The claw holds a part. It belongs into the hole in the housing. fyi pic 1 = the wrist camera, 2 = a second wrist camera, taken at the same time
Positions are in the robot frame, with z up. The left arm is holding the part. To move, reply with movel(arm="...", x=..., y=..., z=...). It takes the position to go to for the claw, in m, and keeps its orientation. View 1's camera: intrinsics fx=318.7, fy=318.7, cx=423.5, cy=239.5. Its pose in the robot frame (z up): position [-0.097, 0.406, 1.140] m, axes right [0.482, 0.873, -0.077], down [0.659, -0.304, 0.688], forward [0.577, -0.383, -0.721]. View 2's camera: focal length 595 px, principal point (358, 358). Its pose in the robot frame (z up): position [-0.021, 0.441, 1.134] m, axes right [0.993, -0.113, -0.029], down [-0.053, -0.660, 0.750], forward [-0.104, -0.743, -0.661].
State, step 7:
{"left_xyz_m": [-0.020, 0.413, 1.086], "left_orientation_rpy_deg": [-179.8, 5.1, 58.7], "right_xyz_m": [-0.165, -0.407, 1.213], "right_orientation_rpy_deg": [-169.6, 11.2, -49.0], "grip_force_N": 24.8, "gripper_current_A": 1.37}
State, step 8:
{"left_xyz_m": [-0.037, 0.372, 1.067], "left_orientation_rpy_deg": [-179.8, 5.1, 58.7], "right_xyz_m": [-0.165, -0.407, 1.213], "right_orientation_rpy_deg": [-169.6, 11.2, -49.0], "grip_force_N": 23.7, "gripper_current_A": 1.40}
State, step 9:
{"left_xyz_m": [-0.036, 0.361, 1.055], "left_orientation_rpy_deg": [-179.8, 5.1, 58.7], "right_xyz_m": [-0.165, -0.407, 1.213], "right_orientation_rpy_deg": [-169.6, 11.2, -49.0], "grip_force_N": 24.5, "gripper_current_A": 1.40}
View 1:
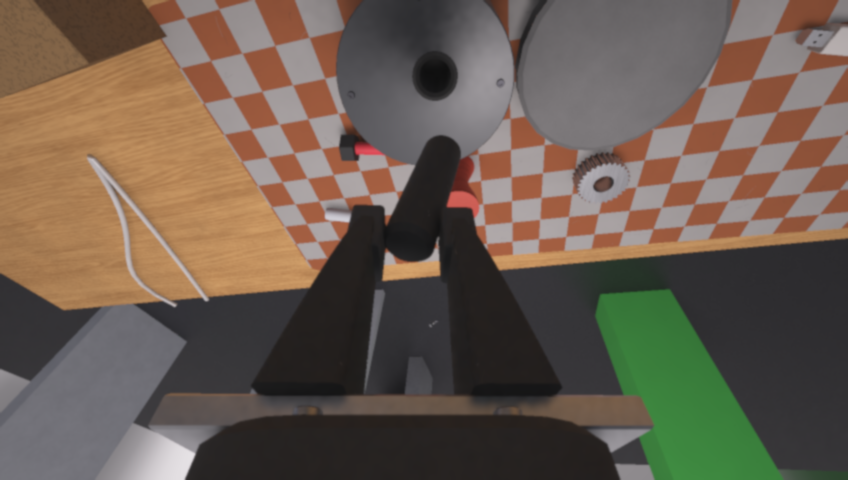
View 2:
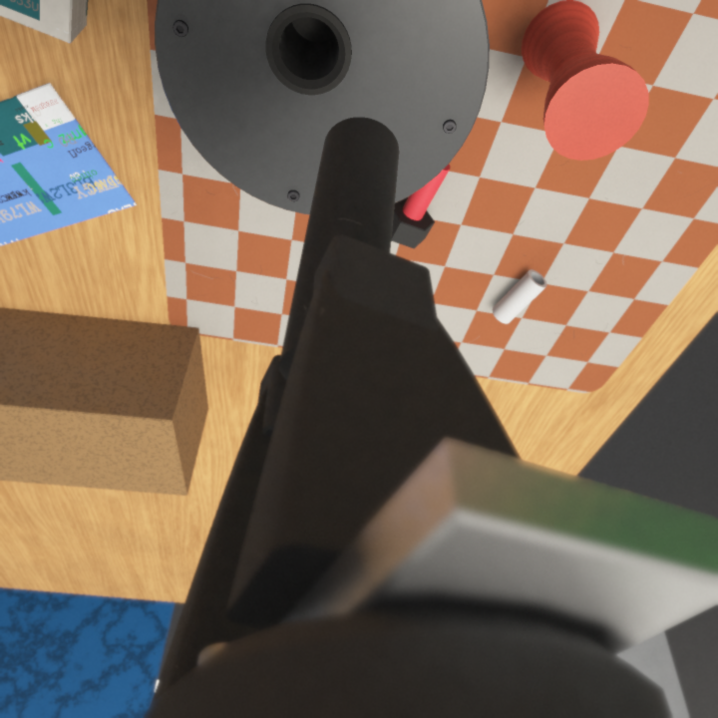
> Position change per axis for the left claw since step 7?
[-0.016, -0.052, -0.031]

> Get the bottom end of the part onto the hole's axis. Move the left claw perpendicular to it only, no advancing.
movel(arm="left", x=-0.054, y=0.363, z=1.055)

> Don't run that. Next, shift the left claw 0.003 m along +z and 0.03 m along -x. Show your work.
Now at [-0.036, 0.361, 1.055]
Move by [-0.030, 0.000, 0.003]
x: -0.036 - 0.030 = -0.066
y: 0.361 + 0.000 = 0.361
z: 1.055 + 0.003 = 1.058
Final answer: movel(arm="left", x=-0.066, y=0.361, z=1.058)

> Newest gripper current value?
1.40 A
